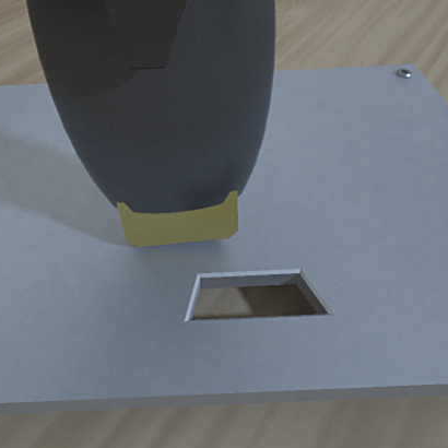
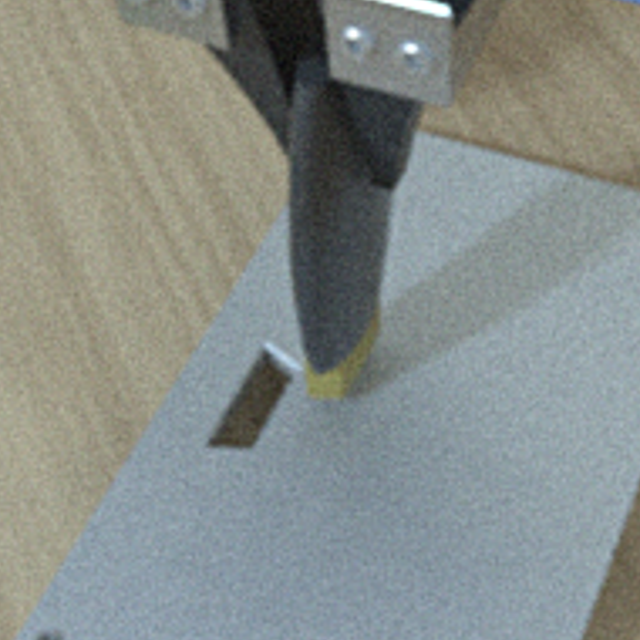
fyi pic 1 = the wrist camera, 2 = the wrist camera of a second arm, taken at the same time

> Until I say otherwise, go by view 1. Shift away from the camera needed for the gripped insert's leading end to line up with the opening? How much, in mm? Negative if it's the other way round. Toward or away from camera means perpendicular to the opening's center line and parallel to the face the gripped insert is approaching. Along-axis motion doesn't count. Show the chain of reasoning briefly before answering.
View 1: leading end at (181, 232), opening at (253, 293)
View 2: leading end at (346, 367), opening at (255, 400)
Let g be the gap along the axis, d the offset away from view 1's camera, and s the offset to the right in view 1
s ≈ -14.7 mm
In view 1 it looks 7.9 mm out along the axis: 0.5 g + 0.85 d + 0.13 s = 7.9
In view 2 it looks 3.5 mm out along the axis: 0.59 g - 0.56 d - 0.58 s = 3.5
Solving: g = 1.6 mm, d = 10.6 mm
Answer: -10.6
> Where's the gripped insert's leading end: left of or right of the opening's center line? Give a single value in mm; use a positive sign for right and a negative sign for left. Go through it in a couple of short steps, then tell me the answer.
Leading end at (181, 232), opening at (253, 293)
Gap along the axis ≈ 1.4 mm
Pushed straight in, it lands at (182, 236)
Its miss has a component of 75.0 px left
Scale that way ≈ 5.1 px/mm
Offset = 75.0 / 5.1 = 14.7 mm
Answer: -14.7
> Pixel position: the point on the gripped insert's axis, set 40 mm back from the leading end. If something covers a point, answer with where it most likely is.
(160, 78)
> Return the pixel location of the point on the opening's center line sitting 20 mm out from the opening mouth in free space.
(264, 227)
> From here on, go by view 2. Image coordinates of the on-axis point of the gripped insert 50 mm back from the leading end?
(343, 165)
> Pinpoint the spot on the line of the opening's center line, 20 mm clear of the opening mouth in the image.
(245, 333)
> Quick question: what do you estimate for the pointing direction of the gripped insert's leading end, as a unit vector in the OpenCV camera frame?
[0.02, 0.66, 0.76]
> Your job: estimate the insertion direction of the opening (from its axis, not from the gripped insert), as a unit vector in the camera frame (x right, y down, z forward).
[0.05, 0.60, 0.80]
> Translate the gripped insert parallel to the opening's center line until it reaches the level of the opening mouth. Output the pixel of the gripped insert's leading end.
(346, 371)
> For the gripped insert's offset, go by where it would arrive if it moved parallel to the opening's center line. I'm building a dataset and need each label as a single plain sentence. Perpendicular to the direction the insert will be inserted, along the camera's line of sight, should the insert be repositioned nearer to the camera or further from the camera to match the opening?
It should be repositioned nearer to the camera.
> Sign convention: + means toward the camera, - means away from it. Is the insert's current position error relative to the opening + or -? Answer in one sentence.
The error is -.
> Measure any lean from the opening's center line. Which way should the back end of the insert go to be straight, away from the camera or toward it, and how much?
Toward the camera, 4 degrees.
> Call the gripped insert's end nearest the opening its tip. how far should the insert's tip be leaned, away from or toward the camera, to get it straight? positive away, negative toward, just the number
+4°
